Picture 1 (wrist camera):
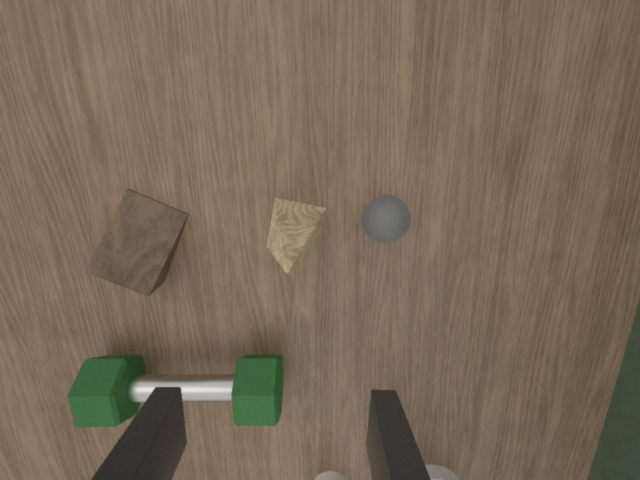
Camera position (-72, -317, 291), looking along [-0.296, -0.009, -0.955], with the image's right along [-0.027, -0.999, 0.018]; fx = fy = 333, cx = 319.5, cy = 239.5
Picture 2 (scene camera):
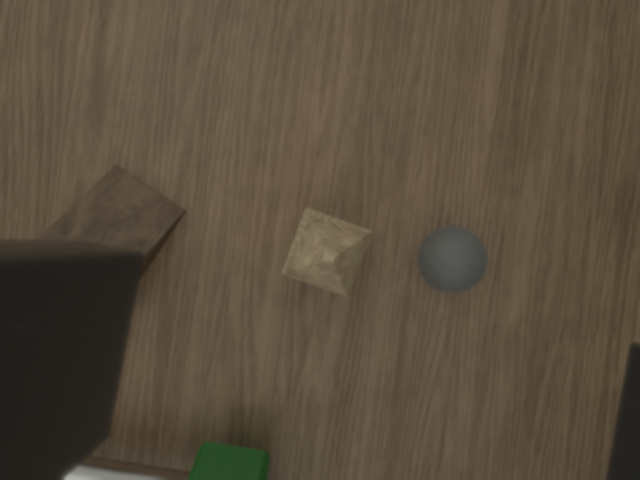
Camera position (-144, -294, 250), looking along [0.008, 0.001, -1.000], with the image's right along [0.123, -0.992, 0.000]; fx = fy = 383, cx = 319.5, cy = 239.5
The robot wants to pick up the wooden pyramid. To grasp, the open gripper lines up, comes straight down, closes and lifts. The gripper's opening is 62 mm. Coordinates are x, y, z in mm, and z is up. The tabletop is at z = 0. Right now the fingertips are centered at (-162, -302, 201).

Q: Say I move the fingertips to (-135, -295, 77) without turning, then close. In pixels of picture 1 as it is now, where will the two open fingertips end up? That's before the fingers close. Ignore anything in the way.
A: (237, 235) and (330, 238)

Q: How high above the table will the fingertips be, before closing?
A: 77 mm

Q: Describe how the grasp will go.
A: It's held firmly, and lifts cleanly.

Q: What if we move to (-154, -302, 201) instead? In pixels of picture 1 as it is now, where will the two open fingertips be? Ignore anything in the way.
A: (180, 398) and (368, 401)

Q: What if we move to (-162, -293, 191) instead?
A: (168, 394) and (338, 397)

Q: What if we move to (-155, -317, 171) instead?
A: (245, 344) and (394, 347)

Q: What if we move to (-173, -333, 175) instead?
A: (285, 386) and (431, 388)

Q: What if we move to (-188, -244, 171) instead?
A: (87, 414) and (227, 415)

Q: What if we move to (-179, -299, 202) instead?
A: (181, 459) and (359, 460)

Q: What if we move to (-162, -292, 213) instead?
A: (135, 448) and (340, 449)
